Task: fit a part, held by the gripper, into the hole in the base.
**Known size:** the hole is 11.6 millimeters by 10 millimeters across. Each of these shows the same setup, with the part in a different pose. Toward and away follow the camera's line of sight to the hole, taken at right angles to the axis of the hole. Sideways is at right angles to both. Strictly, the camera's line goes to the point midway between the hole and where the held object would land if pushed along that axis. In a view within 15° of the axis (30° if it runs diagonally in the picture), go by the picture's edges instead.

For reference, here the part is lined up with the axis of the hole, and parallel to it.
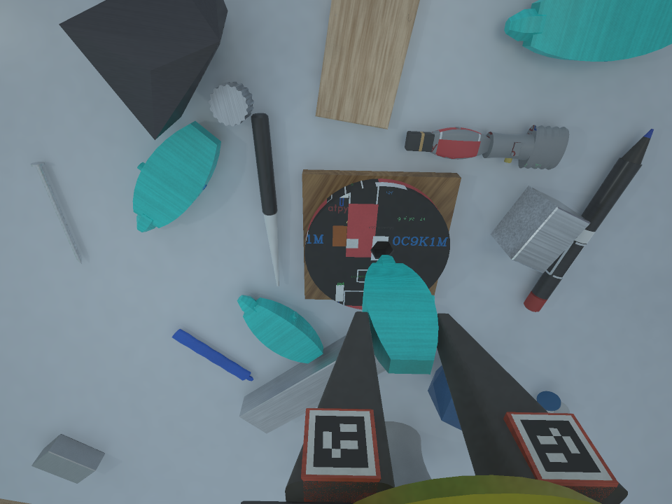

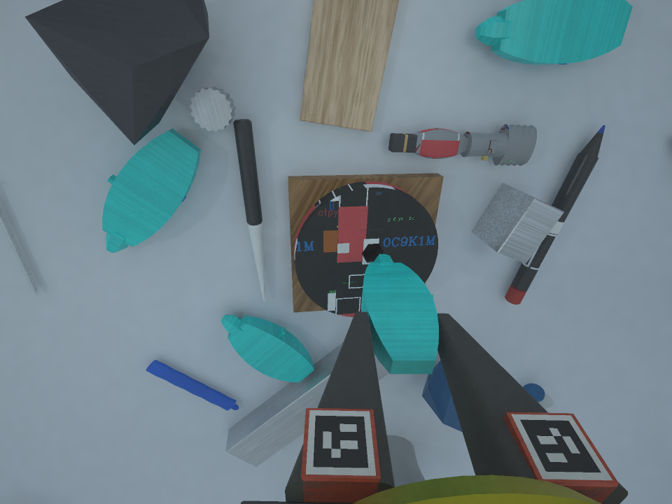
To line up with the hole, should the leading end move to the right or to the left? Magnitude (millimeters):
Left, 2.6 mm
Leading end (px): (381, 257)
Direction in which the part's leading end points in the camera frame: [-0.02, -0.53, 0.85]

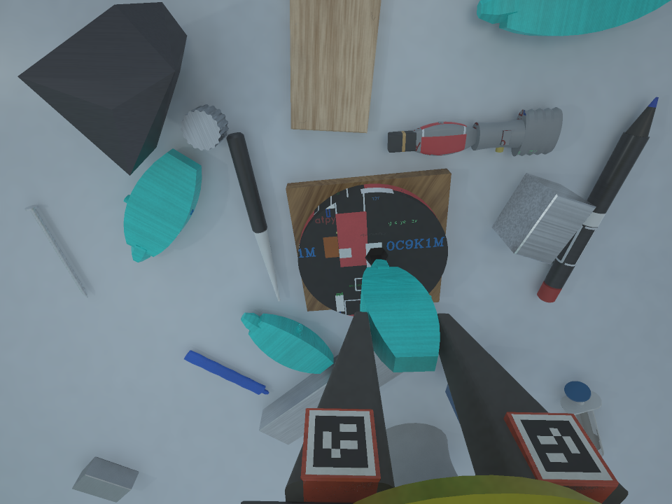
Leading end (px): (378, 263)
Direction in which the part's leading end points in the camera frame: [-0.06, -0.47, 0.88]

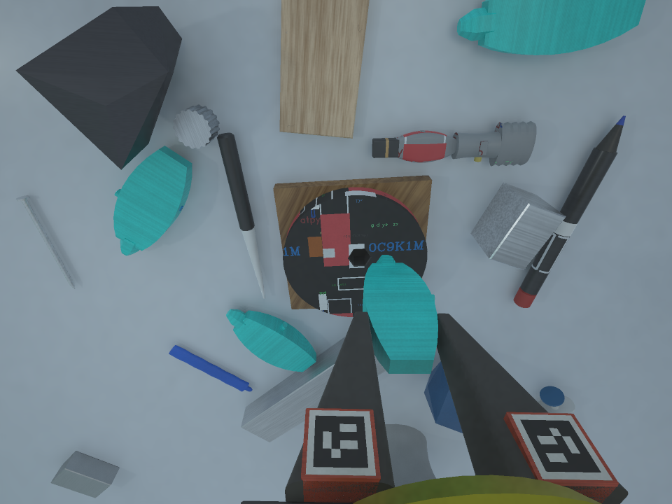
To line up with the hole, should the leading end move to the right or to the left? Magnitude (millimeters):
Left, 12.6 mm
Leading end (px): (384, 258)
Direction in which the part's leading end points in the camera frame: [0.01, -0.52, 0.85]

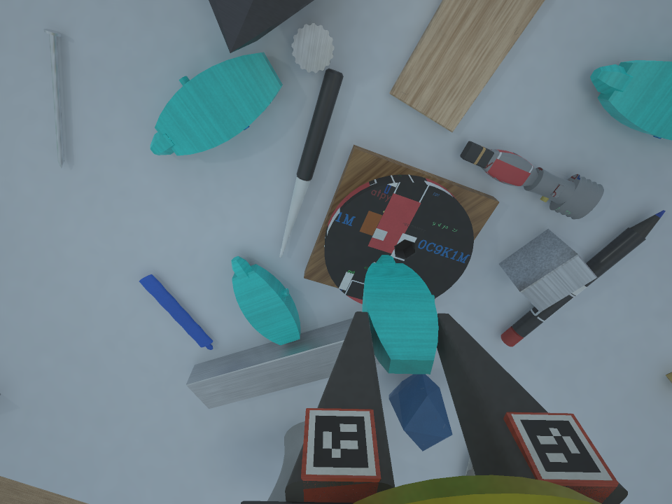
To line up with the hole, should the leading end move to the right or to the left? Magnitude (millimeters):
Right, 11.5 mm
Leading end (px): (384, 258)
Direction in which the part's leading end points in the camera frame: [0.01, -0.52, 0.85]

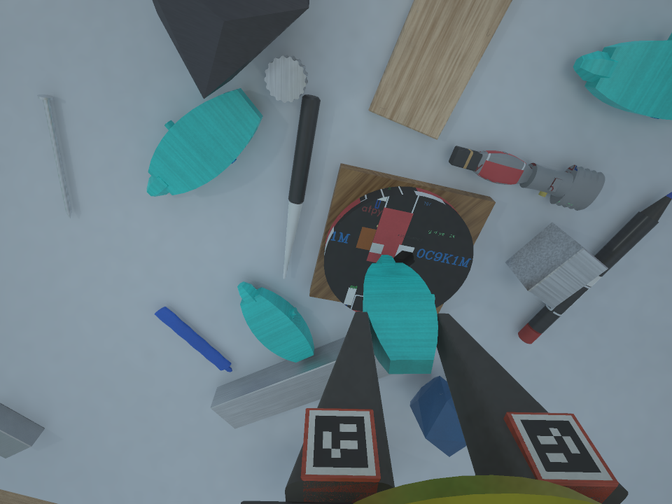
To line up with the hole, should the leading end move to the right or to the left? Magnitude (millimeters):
Right, 9.6 mm
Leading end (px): (384, 258)
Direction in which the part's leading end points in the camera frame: [0.01, -0.52, 0.85]

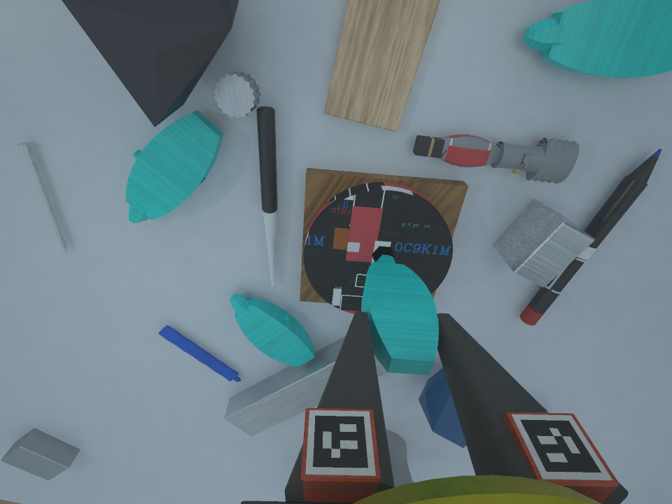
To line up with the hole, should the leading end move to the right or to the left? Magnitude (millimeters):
0.0 mm
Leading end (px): (384, 258)
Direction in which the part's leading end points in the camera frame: [0.01, -0.52, 0.85]
